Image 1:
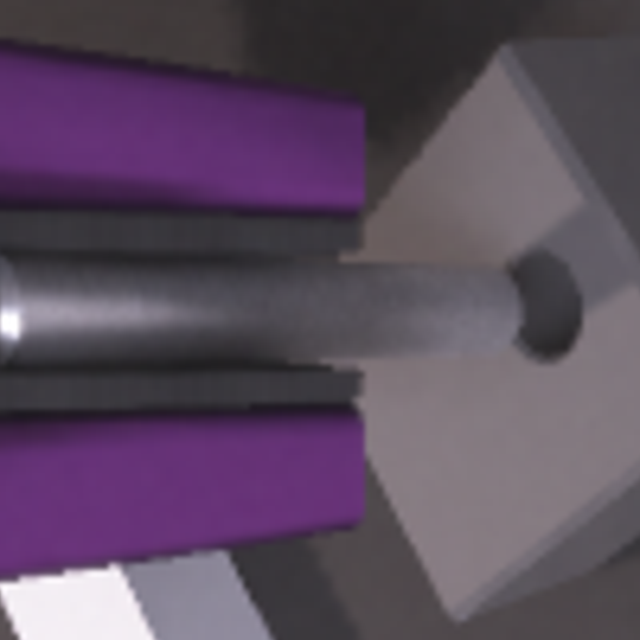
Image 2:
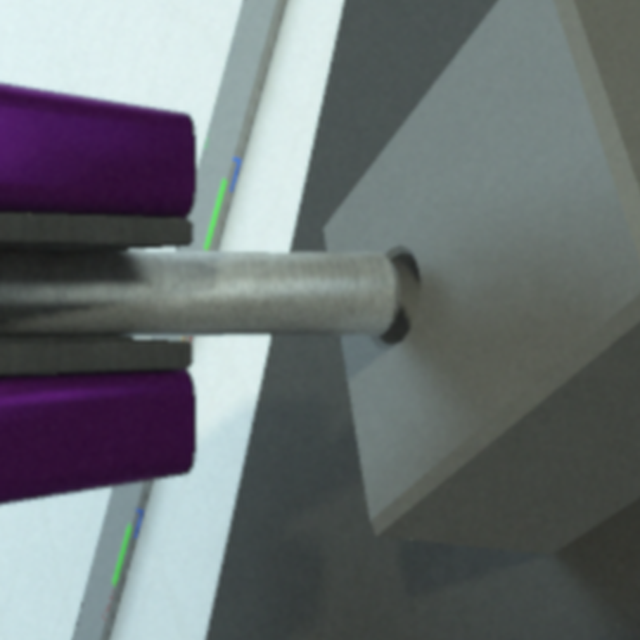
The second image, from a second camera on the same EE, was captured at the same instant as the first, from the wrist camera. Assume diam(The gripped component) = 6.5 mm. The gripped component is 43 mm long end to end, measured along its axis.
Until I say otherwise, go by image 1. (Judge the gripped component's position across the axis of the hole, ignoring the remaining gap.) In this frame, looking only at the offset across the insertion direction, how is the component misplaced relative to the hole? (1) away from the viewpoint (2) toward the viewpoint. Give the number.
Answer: 1

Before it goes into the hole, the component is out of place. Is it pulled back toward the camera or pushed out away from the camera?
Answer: Pushed out

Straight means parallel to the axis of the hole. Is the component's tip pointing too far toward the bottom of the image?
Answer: Yes

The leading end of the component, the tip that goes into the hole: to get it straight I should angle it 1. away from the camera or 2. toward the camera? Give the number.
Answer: 2
